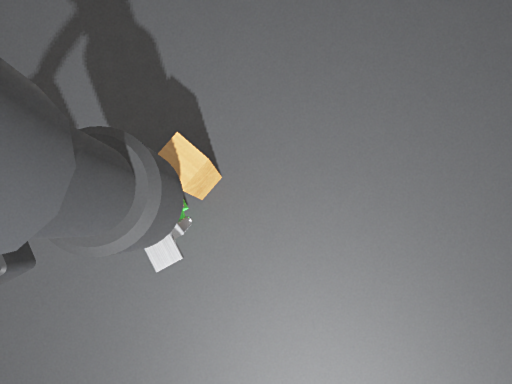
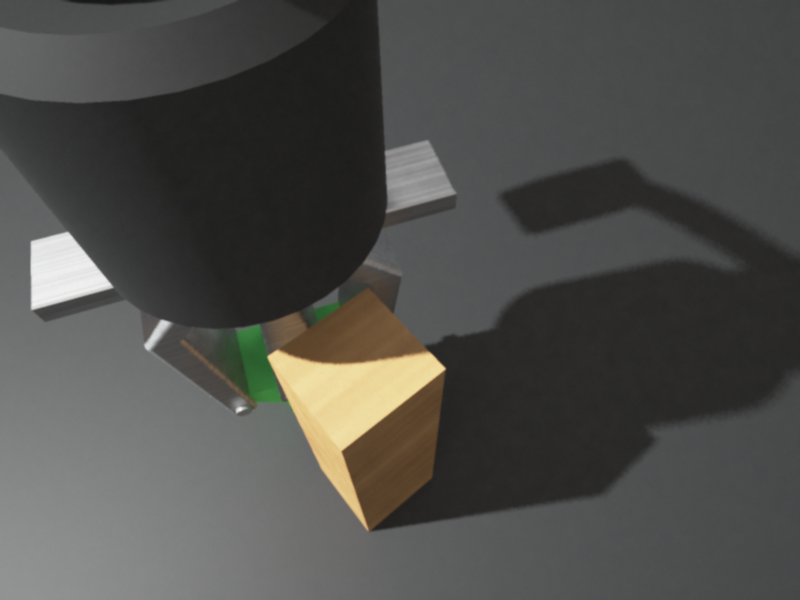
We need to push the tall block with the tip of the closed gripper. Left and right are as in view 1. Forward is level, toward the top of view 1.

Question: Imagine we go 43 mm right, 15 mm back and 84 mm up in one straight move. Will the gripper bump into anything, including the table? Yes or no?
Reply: Yes
